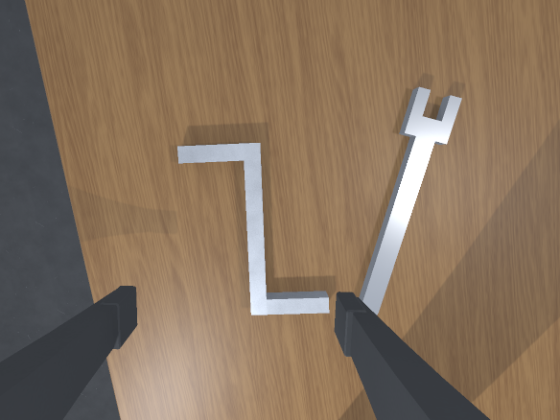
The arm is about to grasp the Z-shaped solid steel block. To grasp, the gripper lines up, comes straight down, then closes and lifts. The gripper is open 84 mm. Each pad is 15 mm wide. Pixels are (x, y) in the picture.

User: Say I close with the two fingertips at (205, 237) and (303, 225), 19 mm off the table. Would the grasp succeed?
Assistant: No
